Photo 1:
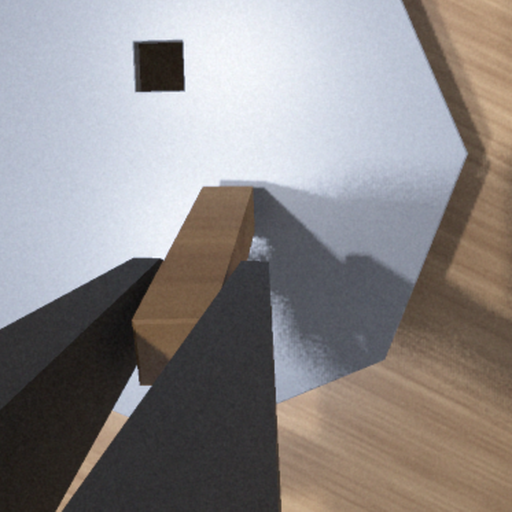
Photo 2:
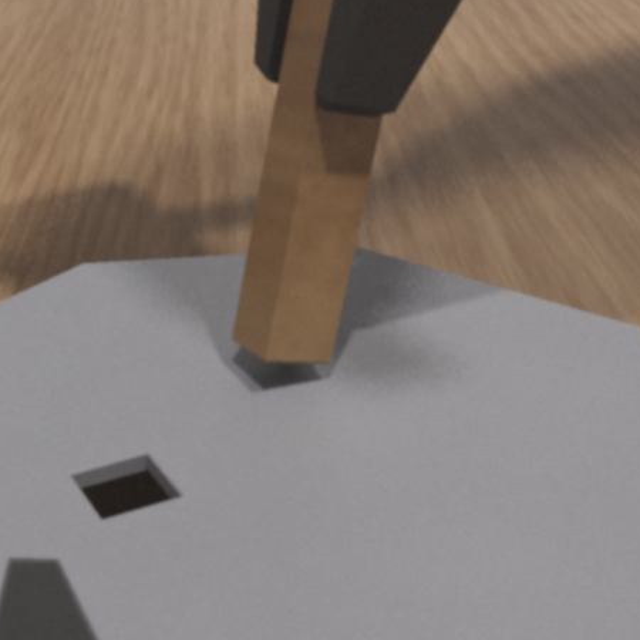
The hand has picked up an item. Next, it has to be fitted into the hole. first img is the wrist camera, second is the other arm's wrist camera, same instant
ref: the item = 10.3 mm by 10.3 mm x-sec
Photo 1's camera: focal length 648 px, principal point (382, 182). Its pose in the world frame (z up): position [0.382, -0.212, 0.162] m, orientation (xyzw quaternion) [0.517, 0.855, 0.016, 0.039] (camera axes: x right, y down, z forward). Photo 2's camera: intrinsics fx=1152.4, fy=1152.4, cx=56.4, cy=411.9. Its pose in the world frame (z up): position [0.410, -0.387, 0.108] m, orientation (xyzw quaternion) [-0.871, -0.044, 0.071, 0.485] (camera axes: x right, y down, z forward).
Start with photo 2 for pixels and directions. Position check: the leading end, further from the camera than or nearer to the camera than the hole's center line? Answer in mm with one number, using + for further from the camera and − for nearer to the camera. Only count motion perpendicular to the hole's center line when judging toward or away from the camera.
+27.2
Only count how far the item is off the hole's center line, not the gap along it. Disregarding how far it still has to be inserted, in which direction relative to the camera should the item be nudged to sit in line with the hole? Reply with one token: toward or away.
toward
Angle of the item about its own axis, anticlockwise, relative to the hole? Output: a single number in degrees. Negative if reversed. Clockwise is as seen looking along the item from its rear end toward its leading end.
-2
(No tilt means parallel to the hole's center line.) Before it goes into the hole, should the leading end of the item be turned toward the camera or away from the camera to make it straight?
away
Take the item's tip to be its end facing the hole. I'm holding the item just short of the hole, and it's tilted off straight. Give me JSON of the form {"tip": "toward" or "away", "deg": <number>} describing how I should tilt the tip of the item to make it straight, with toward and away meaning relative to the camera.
{"tip": "away", "deg": 14}
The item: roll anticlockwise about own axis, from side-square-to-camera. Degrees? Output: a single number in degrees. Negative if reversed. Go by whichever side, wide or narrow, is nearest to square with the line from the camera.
+31
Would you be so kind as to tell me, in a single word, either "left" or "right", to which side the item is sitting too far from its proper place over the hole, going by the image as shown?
right
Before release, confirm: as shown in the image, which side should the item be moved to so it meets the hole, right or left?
Left
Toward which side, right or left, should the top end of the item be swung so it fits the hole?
left
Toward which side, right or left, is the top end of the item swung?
right
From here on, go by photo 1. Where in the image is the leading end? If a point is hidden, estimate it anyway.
(229, 208)
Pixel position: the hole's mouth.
(158, 66)
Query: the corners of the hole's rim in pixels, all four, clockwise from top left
(133, 41), (182, 40), (184, 90), (135, 91)
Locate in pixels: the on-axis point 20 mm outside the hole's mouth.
(116, 54)
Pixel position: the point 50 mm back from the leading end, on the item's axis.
(180, 339)
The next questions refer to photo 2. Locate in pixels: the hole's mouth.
(125, 484)
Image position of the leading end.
(279, 353)
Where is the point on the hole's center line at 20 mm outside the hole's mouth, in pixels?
(116, 344)
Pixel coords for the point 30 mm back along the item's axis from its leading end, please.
(321, 138)
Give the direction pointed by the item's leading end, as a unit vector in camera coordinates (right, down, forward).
[-0.13, 0.94, 0.32]
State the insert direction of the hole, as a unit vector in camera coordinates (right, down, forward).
[0.08, 0.85, 0.52]
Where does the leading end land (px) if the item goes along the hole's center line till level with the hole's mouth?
(279, 373)
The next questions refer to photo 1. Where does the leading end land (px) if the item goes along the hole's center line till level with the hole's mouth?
(233, 206)
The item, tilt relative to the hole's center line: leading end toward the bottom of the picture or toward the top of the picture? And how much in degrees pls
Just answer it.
Up, 15°
